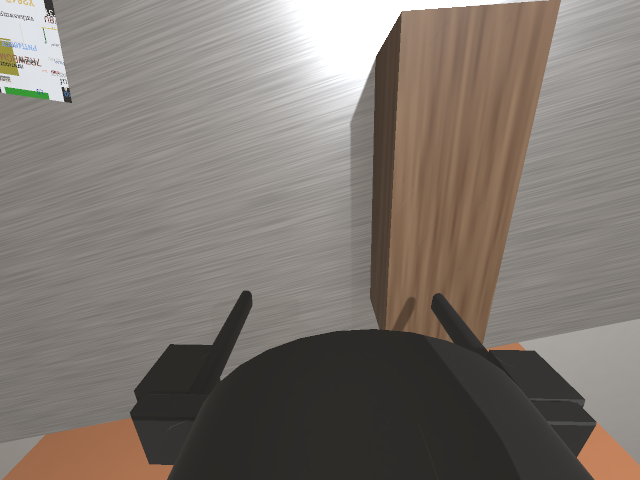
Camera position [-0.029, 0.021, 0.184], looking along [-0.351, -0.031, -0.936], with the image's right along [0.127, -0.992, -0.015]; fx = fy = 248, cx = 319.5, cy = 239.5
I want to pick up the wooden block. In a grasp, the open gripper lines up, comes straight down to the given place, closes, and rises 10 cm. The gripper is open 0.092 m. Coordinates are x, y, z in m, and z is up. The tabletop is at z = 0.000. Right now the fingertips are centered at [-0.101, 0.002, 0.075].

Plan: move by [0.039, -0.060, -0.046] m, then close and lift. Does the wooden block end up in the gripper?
Yes

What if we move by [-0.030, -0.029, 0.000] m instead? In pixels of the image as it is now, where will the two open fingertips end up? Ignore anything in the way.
[301, 348] and [465, 351]

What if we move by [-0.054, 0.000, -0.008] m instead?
[253, 362] and [400, 365]

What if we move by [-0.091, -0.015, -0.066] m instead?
[285, 343] and [388, 345]

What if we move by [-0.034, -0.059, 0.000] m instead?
[354, 359] and [515, 362]

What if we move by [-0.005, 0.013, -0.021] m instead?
[240, 282] and [392, 284]

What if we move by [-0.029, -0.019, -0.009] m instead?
[287, 334] and [442, 336]

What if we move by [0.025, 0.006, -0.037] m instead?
[261, 229] and [409, 230]
